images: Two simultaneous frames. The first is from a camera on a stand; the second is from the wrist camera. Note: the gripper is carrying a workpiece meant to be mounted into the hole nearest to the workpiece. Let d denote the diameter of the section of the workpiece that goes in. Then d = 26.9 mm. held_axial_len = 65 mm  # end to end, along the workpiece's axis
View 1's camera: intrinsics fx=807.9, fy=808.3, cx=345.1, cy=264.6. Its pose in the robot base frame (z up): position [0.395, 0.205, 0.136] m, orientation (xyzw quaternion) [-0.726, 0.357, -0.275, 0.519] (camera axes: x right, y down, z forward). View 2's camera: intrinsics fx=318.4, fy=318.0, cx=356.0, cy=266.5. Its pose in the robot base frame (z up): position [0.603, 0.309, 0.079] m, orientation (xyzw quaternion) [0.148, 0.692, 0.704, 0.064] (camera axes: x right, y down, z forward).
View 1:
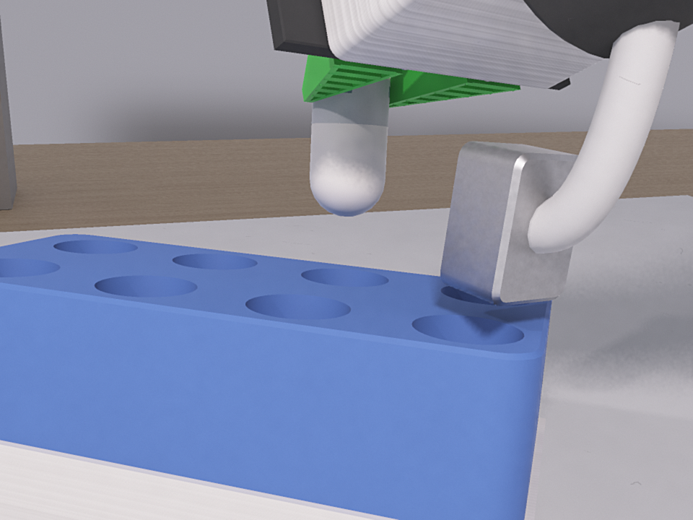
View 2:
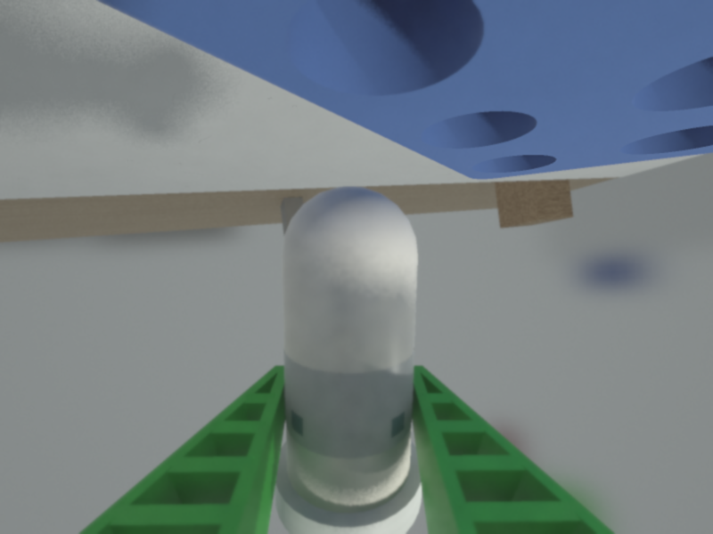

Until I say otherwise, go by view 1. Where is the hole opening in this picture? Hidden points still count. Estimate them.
[344, 277]
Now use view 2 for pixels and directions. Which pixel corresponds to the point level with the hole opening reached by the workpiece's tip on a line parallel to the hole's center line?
[349, 81]
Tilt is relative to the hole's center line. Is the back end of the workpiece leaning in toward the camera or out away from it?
away
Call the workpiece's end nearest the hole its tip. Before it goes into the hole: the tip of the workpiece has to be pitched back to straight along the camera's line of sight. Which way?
Away from the lens
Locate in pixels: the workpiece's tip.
[350, 187]
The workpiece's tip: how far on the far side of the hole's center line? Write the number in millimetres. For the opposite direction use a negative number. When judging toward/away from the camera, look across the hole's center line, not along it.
+8.9
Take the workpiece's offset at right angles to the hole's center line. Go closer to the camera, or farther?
Closer.
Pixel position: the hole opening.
[382, 52]
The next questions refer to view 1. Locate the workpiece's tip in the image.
[345, 216]
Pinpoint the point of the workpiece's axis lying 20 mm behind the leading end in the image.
[348, 159]
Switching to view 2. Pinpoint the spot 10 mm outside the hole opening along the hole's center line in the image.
[382, 116]
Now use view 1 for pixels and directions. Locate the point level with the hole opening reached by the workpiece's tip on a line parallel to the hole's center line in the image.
[342, 271]
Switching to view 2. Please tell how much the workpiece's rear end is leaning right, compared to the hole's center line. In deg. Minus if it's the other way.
-1
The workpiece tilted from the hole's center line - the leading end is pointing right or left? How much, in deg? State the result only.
1° right
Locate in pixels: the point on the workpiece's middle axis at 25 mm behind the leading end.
[349, 311]
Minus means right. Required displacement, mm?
-5.8 mm
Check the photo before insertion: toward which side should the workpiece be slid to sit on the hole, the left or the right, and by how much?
The right, 5.8 mm
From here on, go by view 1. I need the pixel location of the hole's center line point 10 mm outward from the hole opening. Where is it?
[346, 248]
